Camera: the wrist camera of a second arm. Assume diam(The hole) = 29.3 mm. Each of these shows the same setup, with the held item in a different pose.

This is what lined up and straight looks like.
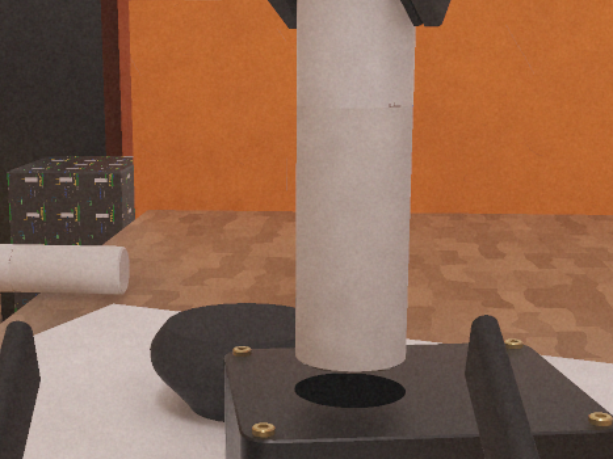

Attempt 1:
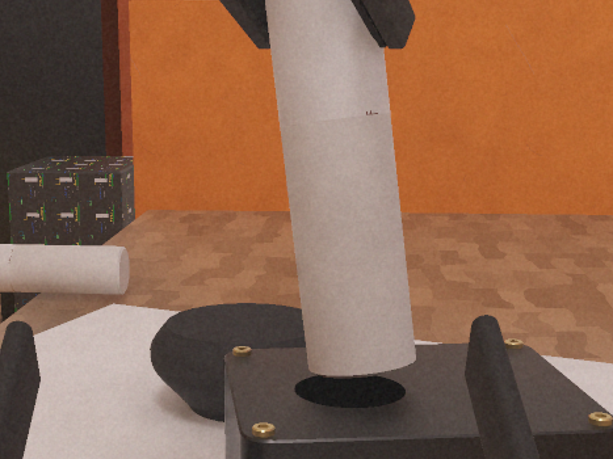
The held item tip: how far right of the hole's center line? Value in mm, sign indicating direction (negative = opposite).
3
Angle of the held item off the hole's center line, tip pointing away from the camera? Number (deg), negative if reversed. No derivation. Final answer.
-5
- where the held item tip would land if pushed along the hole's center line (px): [362, 382]
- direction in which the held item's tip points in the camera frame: [0.12, 0.98, 0.12]

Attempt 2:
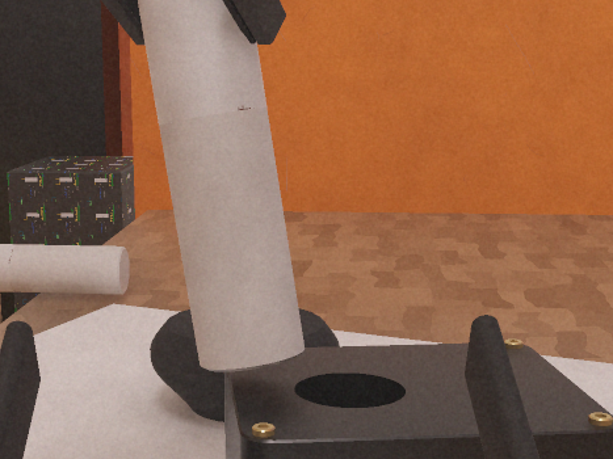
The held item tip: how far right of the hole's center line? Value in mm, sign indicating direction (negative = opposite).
-26
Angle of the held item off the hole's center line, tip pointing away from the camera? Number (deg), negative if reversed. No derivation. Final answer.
-5
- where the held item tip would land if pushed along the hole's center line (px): [253, 380]
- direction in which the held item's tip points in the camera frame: [0.16, 0.98, 0.13]
